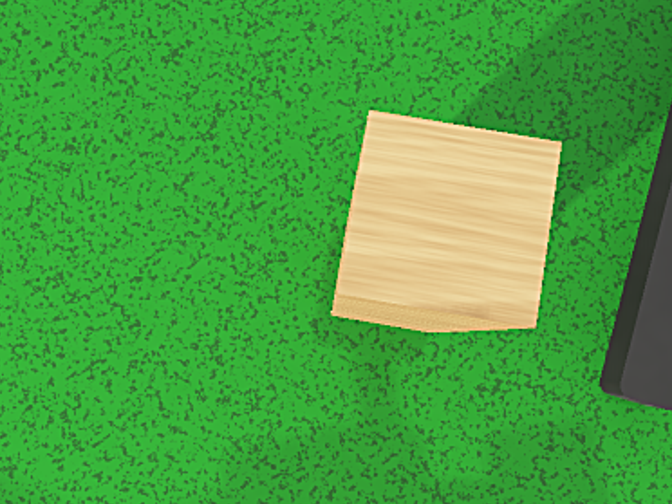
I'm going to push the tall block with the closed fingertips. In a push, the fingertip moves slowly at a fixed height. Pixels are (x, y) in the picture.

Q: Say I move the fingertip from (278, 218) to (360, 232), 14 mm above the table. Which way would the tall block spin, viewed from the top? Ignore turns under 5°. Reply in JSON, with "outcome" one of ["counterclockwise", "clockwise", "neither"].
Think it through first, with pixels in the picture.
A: In the picture, it goes mostly right.
The center of mass is at (410, 256). Projected to the push's height, it's at (393, 272).
The push's line passes above the center of mass.
Pushing right, above the center of mass, turns it clockwise.
Answer: {"outcome": "clockwise"}
